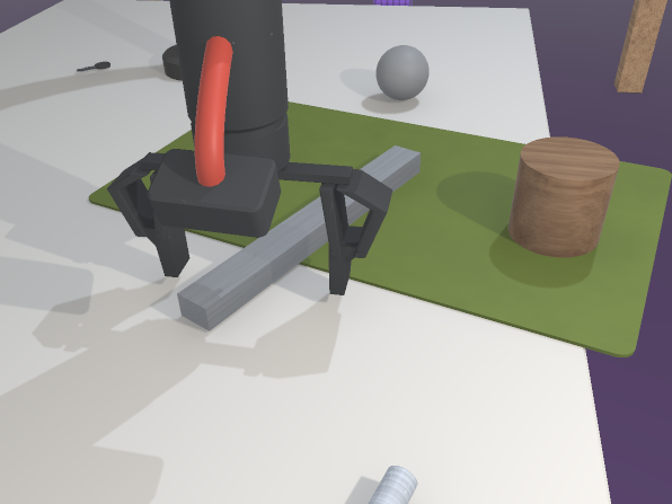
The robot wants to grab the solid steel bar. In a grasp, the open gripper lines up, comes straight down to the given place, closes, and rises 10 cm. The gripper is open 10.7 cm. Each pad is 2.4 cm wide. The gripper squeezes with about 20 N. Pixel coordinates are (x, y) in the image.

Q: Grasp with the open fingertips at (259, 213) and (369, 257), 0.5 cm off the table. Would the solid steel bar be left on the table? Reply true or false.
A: false
